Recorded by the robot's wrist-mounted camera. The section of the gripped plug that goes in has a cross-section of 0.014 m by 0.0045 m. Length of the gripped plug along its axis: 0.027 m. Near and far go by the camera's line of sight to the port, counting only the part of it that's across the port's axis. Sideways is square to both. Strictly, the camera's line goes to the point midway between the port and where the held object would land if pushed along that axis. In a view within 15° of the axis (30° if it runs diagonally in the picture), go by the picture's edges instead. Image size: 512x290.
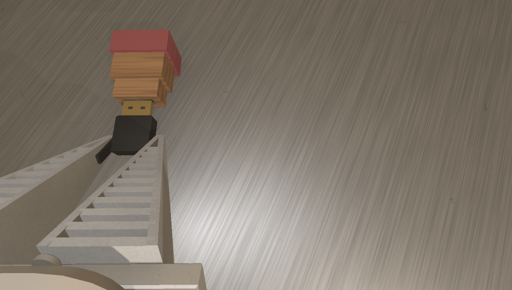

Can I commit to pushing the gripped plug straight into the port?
Yes. It's lined up and straight, so slide it straight in.

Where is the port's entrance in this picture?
(139, 102)

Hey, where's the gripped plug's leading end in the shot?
(139, 102)

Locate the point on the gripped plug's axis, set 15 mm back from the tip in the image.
(135, 129)

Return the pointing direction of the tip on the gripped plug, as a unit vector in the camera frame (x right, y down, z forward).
[0.00, -0.95, 0.31]

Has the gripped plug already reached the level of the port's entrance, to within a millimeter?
yes

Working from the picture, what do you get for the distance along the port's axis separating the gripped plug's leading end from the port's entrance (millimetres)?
0.2

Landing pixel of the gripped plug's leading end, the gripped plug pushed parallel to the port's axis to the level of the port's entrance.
(139, 101)

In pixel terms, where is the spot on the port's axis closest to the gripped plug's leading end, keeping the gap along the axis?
(139, 102)
